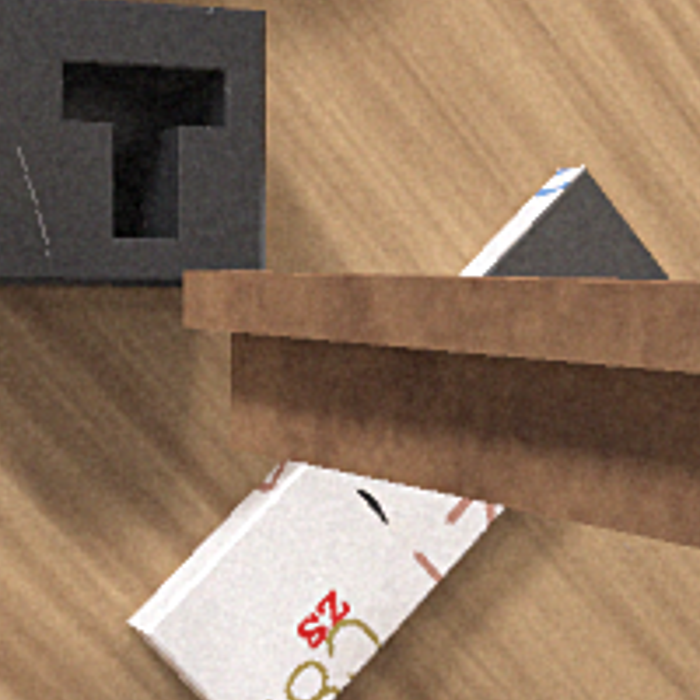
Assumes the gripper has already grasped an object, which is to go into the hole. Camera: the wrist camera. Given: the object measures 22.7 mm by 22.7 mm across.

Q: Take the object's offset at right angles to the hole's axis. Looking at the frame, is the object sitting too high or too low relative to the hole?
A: Too low

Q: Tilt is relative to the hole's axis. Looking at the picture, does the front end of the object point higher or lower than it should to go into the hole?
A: higher

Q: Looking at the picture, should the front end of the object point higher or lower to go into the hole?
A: lower

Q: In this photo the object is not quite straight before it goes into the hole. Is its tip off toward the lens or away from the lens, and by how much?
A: Toward the lens, 8°

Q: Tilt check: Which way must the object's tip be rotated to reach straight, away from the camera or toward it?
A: The tip must be rotated 8° away from the camera.

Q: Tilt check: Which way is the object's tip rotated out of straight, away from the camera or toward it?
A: The tip is rotated 8° toward the camera.

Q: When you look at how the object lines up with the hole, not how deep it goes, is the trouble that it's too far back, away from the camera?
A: Yes

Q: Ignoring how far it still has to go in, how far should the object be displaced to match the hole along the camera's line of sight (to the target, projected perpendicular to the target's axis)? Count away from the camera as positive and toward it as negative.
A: -6 mm
